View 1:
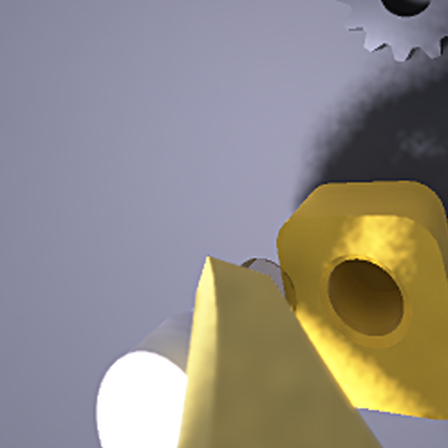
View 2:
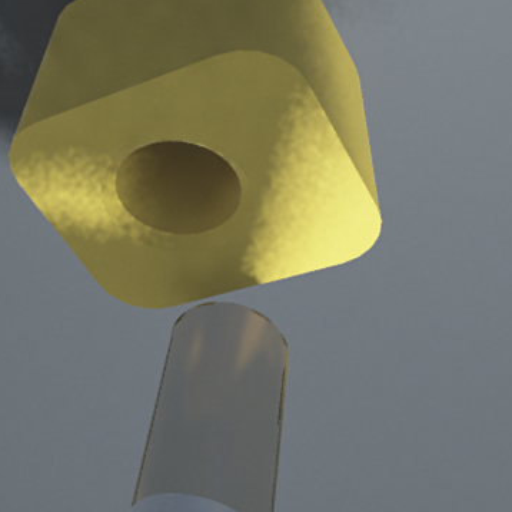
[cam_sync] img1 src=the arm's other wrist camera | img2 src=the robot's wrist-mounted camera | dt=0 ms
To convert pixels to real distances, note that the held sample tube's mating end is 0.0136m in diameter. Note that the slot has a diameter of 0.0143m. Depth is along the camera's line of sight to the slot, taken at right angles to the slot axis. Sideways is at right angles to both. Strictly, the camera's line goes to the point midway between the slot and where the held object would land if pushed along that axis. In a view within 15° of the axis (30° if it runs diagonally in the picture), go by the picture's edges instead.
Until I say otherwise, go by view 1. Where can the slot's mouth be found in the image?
(363, 300)
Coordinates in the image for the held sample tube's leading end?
(264, 292)
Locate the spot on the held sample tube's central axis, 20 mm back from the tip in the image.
(228, 336)
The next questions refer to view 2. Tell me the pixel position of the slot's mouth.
(176, 198)
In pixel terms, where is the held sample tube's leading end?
(230, 337)
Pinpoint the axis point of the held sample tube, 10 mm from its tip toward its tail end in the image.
(217, 416)
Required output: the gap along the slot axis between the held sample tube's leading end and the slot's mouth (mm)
4.4
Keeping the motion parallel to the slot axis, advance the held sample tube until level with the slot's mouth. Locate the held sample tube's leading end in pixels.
(231, 306)
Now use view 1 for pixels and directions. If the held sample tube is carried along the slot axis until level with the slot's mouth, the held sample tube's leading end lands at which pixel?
(271, 283)
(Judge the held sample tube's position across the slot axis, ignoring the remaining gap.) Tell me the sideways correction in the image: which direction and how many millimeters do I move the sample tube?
Right, 15.9 mm
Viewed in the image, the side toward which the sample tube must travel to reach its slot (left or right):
Right
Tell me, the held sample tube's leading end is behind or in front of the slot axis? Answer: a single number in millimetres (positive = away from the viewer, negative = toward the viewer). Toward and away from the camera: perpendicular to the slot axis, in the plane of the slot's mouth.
+9.4
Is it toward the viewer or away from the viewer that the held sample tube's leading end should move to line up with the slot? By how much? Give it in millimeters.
9.4 mm toward
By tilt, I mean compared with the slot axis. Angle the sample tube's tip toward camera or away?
toward
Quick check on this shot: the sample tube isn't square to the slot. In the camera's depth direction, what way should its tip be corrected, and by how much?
Toward the camera, 6°
